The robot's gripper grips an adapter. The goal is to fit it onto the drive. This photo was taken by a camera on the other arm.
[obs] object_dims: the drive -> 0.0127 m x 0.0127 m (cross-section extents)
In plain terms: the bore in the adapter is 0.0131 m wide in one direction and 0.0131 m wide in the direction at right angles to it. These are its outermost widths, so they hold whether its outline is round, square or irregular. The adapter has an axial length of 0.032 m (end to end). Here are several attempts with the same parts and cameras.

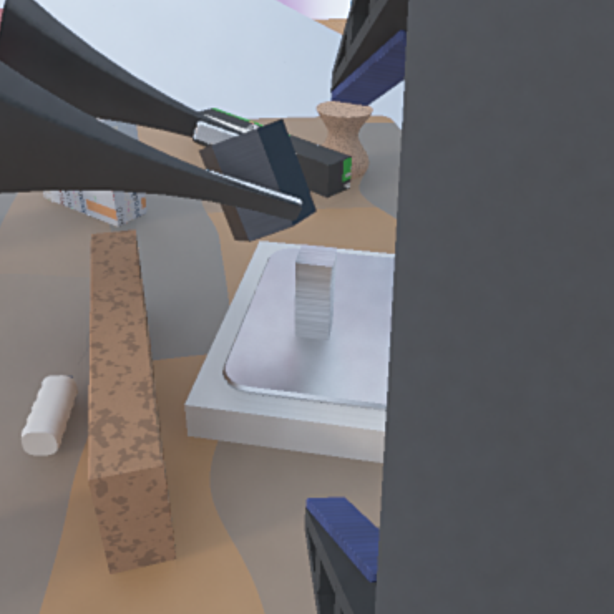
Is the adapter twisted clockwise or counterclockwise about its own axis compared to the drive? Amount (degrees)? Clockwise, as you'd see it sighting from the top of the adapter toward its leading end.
Counterclockwise, 9 deg
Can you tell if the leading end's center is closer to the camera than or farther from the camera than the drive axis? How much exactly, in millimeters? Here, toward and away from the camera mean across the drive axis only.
Farther, 2.7 mm
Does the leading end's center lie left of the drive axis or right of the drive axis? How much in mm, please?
Left, 14.0 mm
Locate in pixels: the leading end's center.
[275, 226]
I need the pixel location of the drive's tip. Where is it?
[316, 255]
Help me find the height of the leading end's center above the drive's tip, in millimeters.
9.2 mm

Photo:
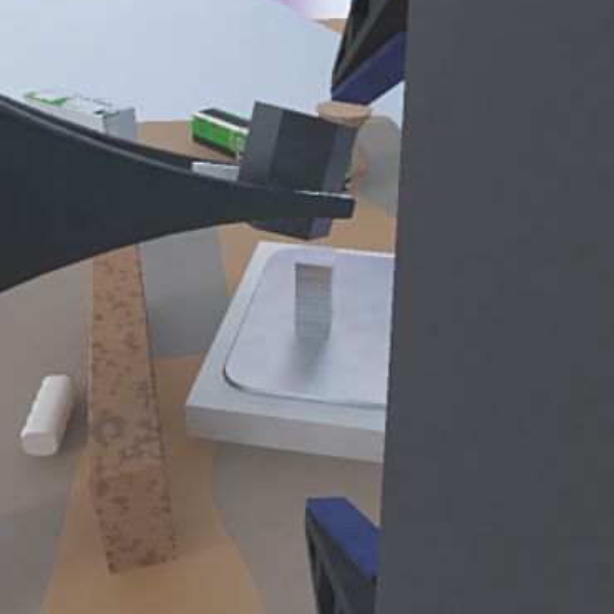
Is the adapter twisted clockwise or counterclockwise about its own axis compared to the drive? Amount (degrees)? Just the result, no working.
Counterclockwise, 12 deg
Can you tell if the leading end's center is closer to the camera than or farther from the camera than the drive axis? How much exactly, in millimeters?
Closer, 22.6 mm
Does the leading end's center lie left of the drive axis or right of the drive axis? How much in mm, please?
Left, 11.8 mm
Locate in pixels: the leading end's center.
[279, 225]
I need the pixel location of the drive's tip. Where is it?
[316, 255]
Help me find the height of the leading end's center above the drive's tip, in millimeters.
22.8 mm

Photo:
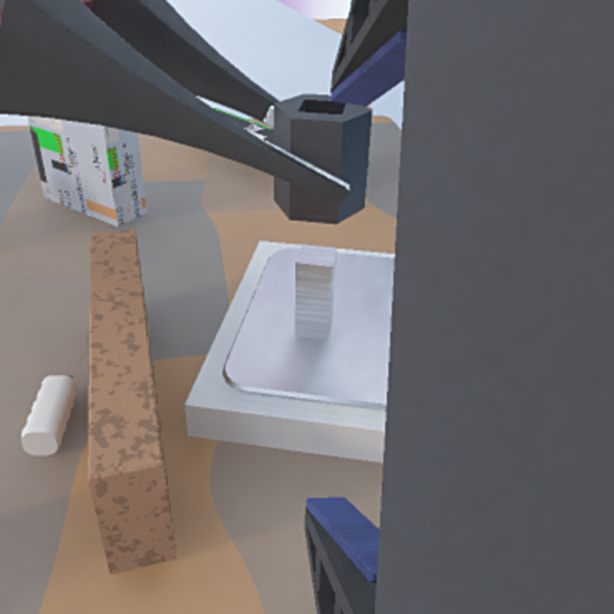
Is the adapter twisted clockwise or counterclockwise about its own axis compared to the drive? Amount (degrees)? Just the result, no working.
0 deg
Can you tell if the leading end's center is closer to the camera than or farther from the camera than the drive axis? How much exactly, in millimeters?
0.0 mm
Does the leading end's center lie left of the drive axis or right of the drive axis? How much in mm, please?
0.0 mm
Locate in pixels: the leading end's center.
[318, 205]
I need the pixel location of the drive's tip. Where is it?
[316, 255]
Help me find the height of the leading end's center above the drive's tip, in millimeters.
18.7 mm

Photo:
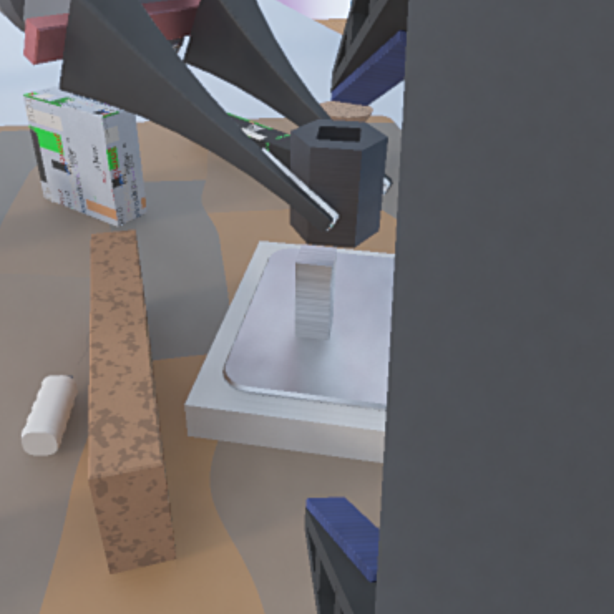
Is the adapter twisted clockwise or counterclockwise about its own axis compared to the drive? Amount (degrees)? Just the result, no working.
Counterclockwise, 2 deg
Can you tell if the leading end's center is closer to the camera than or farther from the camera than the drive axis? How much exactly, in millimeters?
Closer, 0.6 mm
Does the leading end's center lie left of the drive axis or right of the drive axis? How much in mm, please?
Right, 5.3 mm
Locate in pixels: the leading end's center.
[334, 228]
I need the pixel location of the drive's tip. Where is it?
[316, 255]
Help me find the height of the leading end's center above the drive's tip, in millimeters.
10.9 mm

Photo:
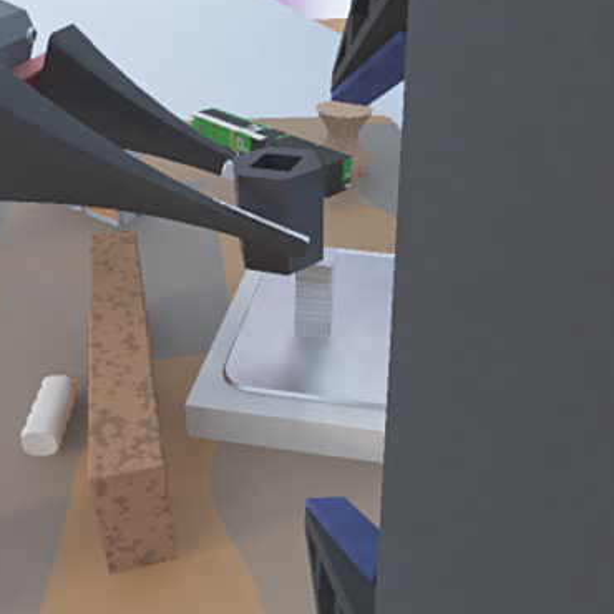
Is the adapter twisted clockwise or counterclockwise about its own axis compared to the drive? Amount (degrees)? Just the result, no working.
Clockwise, 10 deg
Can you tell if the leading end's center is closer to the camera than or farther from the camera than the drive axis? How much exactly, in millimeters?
Closer, 4.2 mm
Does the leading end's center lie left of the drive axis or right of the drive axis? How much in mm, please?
Left, 12.0 mm
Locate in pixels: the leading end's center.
[281, 254]
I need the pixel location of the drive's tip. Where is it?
[316, 255]
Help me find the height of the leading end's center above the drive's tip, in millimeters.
2.6 mm

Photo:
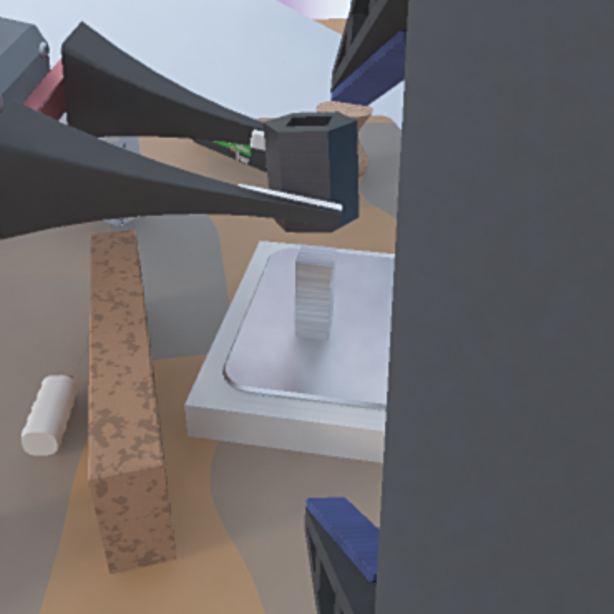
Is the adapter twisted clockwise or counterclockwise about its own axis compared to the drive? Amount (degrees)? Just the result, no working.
0 deg
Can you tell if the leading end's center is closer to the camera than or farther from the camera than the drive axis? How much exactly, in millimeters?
Farther, 2.7 mm
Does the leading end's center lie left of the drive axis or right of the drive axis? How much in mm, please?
Left, 1.1 mm
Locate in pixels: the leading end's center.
[314, 218]
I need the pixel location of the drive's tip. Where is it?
[316, 255]
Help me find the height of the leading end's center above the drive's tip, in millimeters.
12.7 mm

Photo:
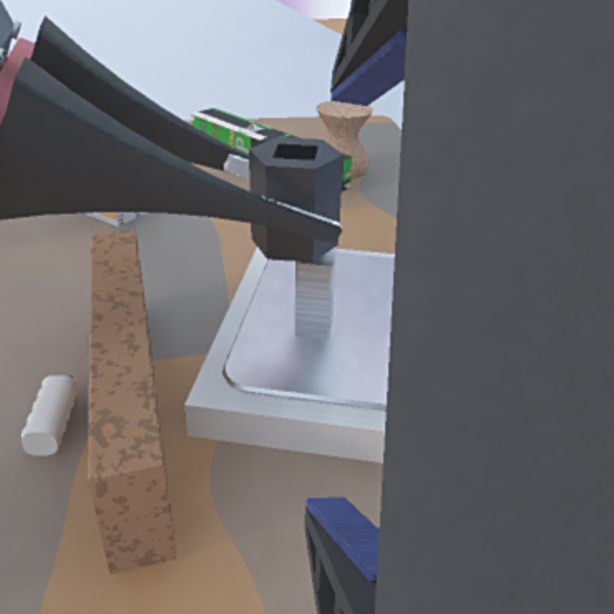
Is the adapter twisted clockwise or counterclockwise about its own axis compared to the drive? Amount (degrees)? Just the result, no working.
Counterclockwise, 3 deg
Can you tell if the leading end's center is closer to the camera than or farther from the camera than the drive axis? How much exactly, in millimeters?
Farther, 1.0 mm
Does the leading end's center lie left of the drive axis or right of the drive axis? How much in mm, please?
Left, 7.6 mm
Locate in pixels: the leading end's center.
[294, 242]
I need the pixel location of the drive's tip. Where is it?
[316, 255]
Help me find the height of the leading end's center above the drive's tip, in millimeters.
4.1 mm

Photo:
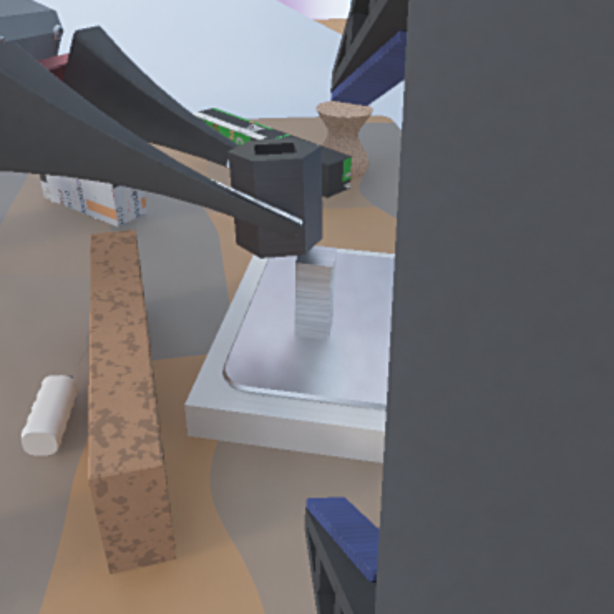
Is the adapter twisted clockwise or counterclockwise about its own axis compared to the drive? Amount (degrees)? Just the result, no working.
Counterclockwise, 15 deg
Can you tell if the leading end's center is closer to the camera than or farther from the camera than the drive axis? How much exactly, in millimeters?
Farther, 2.8 mm
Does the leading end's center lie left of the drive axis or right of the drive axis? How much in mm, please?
Left, 12.6 mm
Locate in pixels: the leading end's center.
[279, 241]
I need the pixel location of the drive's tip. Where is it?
[316, 255]
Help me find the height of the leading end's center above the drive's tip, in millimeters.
3.4 mm
